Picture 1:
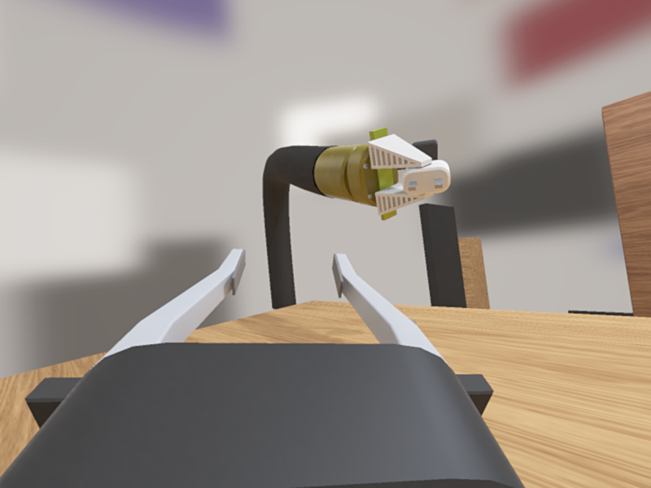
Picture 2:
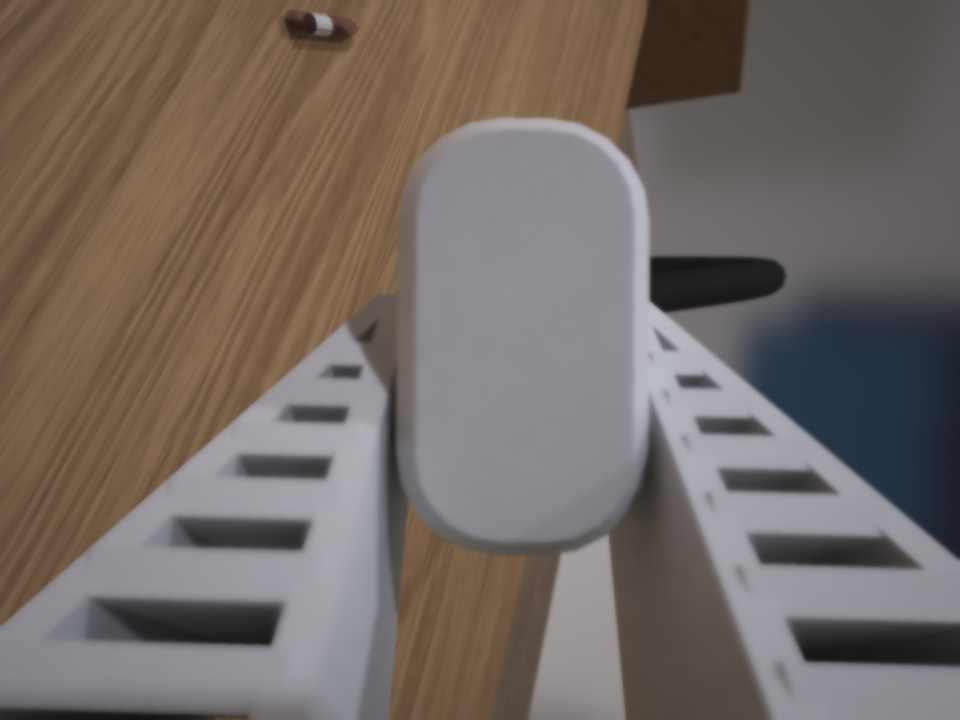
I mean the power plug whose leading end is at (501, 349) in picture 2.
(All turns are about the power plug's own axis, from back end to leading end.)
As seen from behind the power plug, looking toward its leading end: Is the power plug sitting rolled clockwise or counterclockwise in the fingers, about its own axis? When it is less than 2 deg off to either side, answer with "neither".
neither

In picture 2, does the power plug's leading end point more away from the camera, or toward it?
Away

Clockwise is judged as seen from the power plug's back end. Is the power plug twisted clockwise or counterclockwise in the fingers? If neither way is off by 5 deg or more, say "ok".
ok
